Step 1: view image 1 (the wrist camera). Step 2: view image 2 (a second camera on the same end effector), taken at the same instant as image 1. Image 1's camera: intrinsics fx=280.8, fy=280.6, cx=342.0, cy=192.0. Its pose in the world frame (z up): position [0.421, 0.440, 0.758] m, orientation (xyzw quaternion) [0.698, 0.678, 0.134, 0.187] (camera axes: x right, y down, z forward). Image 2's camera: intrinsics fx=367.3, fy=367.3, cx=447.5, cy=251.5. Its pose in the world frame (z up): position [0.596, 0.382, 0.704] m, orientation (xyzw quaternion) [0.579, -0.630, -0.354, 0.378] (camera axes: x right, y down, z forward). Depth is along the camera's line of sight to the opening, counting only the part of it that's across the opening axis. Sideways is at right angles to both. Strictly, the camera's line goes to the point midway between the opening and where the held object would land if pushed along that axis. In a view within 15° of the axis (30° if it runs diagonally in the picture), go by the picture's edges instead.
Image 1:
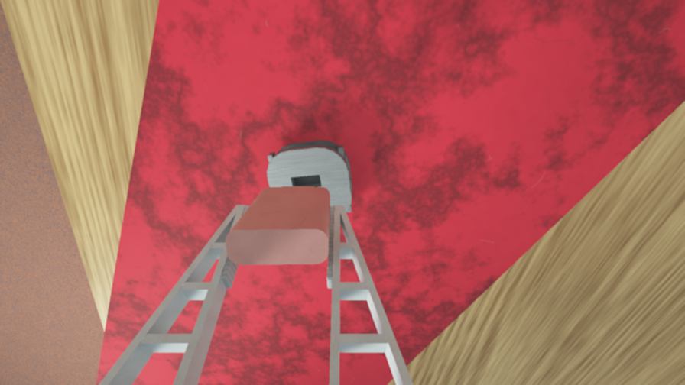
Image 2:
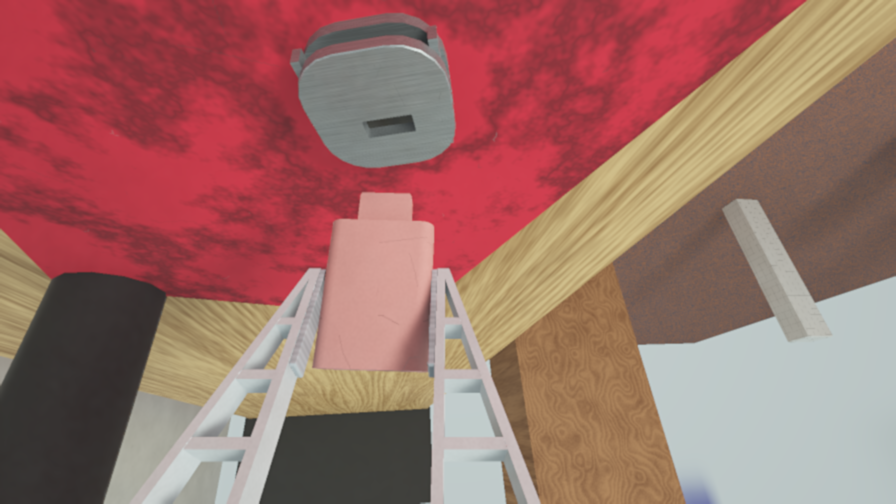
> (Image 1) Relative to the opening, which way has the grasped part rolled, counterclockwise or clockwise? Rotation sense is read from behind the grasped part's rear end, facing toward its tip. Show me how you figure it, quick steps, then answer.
Across its tip, its midline runs from (282, 192) to (314, 192)
Matched to the opening, that would run from (283, 194) to (314, 190)
So it's rolled about 7° clockwise
So: clockwise

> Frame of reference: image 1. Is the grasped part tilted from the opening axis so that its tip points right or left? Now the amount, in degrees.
1° left

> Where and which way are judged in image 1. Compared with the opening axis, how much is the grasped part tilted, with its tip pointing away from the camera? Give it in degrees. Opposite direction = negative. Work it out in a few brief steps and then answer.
If it were straight, the grasped part would be seen about 29° from end-on
It's seen about 20° from end-on
Its rear end leans 29 - 20 = 9° towards the camera, so its tip points away from the camera
So: +9

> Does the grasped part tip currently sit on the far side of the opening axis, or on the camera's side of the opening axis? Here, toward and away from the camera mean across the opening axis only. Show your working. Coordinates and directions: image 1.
Image 1: tip at (298, 192), opening at (306, 182)
Image 2: tip at (387, 197), opening at (389, 126)
Let g be the gap along the axis, d the offset away from image 1's camera, and s the offset to the right in image 1
s ≈ -1.6 mm
In image 1 it looks 6.8 mm out along the axis: 0.45 g + 0.89 d + 0.01 s = 6.8
In image 2 it looks 24.4 mm out along the axis: 0.69 g - 0.69 d - 0.21 s = 24.4
Solving: g = 28.3 mm, d = -6.6 mm
So: camera's side
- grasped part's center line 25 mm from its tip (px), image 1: (292, 209)
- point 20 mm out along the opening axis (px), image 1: (299, 196)
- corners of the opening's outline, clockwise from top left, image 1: (290, 177), (319, 174), (321, 186), (293, 189)
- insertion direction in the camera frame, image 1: [0.07, -0.44, 0.89]
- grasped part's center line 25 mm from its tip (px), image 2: (381, 262)
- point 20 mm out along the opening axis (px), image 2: (389, 167)
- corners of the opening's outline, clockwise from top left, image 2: (361, 122), (411, 114), (416, 131), (368, 138)
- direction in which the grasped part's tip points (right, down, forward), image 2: [0.03, -0.94, 0.34]
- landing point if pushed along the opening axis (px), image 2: (388, 139)
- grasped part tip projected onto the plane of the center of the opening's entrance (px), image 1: (307, 172)

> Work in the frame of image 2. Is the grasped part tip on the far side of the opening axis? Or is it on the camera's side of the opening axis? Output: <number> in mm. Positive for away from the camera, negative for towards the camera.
+6.8

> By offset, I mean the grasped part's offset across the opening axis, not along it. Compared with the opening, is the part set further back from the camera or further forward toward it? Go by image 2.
Further back
